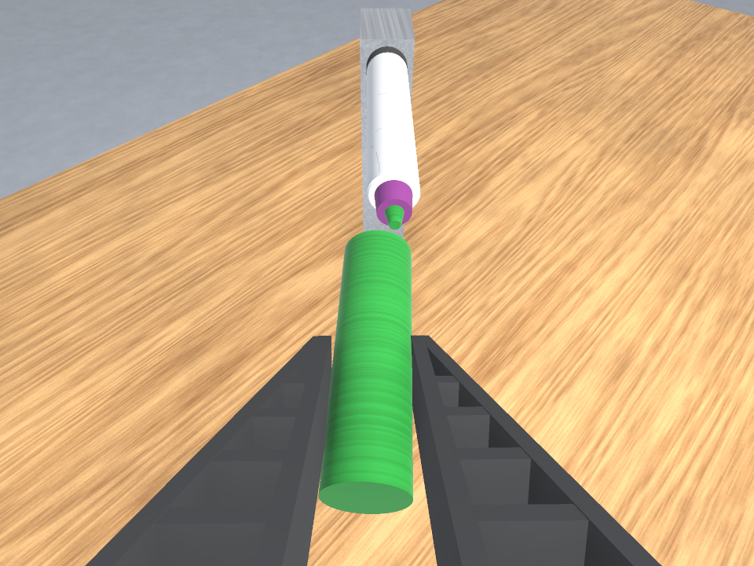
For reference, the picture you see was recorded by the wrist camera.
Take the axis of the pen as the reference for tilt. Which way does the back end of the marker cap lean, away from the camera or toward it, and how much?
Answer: Away from the camera, 2 degrees.
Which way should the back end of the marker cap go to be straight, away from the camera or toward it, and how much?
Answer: Toward the camera, 2 degrees.
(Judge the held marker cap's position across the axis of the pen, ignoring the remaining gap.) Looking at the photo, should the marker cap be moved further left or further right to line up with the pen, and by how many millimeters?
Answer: Further right, 4.6 mm
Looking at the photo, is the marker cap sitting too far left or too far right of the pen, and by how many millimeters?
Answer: Too far left, 4.6 mm
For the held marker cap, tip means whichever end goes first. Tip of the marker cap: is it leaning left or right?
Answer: Right.
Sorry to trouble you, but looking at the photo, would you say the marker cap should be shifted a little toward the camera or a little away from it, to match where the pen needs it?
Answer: away
